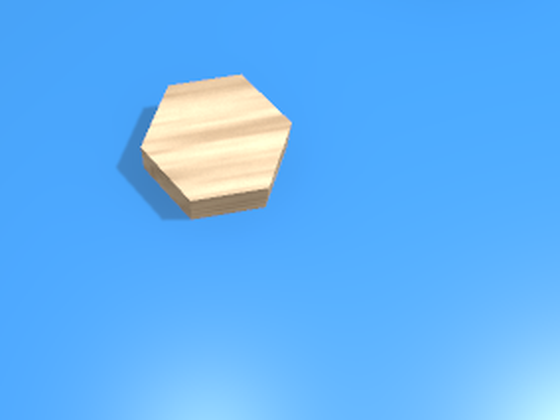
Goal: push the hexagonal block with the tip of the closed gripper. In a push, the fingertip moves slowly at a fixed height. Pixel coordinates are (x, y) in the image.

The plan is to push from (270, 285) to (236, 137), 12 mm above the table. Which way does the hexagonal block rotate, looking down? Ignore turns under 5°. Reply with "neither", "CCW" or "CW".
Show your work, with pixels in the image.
In the image, it goes mostly up.
The center of mass is at (216, 145).
The push's line passes right of the center of mass.
Pushing up, right of the center of mass, turns it counterclockwise.
Answer: CCW
